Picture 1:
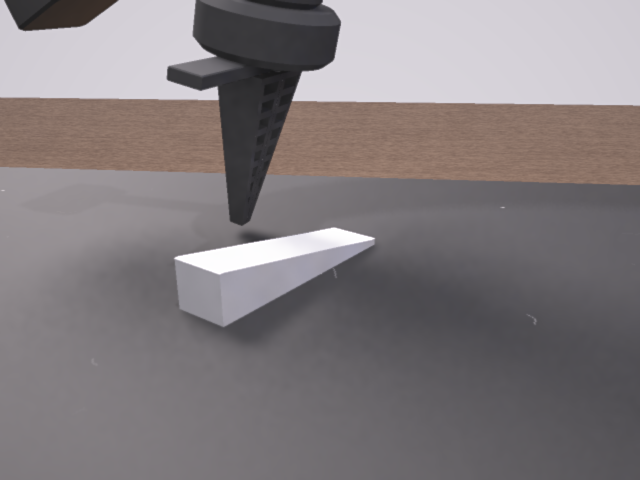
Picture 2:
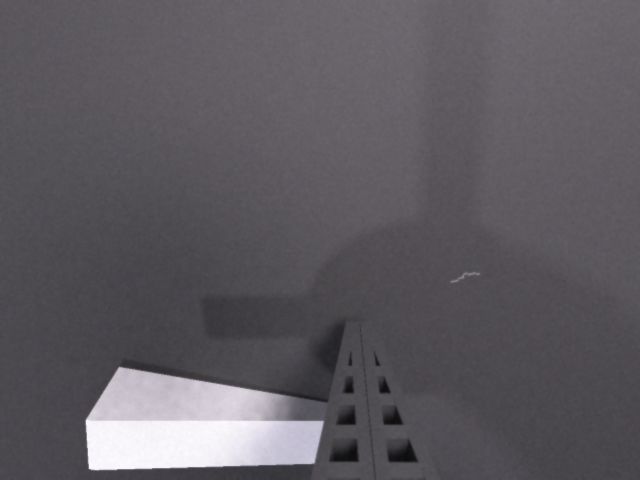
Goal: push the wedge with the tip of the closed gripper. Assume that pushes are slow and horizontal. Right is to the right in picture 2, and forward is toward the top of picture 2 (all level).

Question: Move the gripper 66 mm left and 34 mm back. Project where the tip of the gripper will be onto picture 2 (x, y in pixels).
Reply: (172, 402)

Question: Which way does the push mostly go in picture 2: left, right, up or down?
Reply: left

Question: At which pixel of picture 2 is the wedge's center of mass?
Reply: (217, 425)

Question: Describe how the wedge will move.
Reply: It slides, and turns counterclockwise by about 15° (seen from above).
